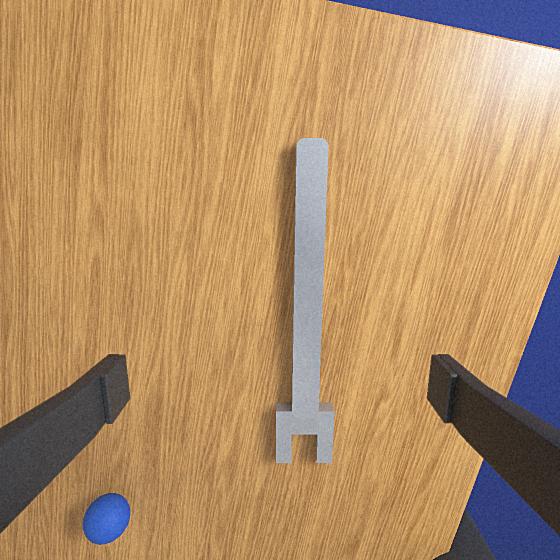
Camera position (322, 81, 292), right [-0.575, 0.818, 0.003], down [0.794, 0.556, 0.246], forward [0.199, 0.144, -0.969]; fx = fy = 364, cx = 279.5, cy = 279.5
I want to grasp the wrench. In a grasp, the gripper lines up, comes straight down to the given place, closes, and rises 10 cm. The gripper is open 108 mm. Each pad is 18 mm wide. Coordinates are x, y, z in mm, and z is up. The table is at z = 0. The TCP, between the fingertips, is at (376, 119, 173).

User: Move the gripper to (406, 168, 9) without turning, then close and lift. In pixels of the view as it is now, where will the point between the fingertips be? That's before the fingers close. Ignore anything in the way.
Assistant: (307, 334)

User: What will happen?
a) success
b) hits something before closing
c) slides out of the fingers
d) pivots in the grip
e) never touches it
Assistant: a
